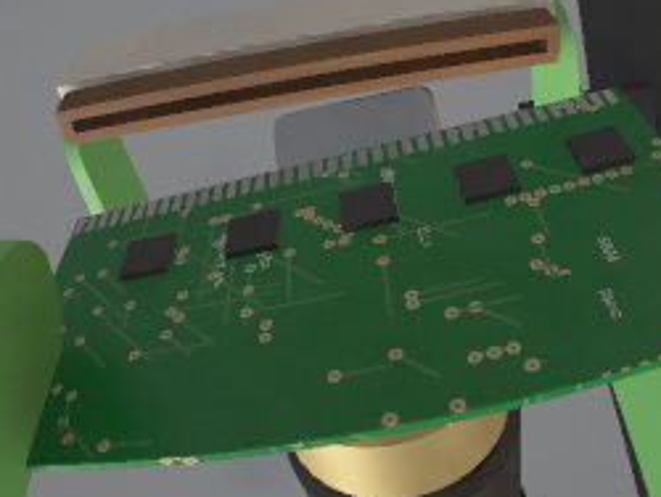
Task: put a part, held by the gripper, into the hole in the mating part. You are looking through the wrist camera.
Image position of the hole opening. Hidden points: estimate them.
[302, 84]

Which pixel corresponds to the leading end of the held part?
[337, 159]

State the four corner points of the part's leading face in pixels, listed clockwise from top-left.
[88, 215], [605, 88], [605, 98], [93, 223]

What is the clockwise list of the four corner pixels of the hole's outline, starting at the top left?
[74, 120], [542, 38], [542, 52], [79, 132]

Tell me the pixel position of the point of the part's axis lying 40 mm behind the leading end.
[353, 415]

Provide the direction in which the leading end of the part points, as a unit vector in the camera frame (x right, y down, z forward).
[-0.01, -0.55, 0.84]

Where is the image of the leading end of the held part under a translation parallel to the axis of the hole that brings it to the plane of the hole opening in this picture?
[330, 87]

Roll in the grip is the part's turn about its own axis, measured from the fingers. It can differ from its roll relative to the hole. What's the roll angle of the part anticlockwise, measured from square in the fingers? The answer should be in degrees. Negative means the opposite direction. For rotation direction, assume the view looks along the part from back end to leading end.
16

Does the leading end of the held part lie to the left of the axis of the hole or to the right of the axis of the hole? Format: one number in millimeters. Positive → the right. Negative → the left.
4.4

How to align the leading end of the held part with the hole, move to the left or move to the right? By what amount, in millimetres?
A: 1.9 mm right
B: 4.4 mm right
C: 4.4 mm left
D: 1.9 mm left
C

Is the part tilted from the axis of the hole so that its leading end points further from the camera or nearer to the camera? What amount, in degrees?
further, 3 deg

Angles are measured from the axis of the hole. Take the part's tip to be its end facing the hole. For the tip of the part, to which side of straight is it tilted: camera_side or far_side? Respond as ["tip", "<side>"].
["tip", "far_side"]

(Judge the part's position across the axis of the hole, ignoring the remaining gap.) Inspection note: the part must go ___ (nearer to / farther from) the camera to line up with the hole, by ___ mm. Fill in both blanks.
Nearer to, 1.0 mm

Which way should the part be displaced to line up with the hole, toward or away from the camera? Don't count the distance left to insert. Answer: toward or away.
toward

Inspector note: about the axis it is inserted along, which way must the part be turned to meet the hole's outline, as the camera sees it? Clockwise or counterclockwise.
clockwise
